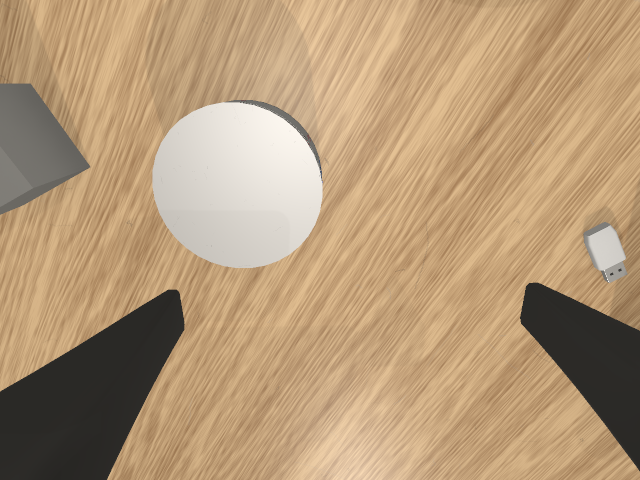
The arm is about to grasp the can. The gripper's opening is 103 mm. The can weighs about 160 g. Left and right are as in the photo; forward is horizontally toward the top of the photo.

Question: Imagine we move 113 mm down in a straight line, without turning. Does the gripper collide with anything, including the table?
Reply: Yes.
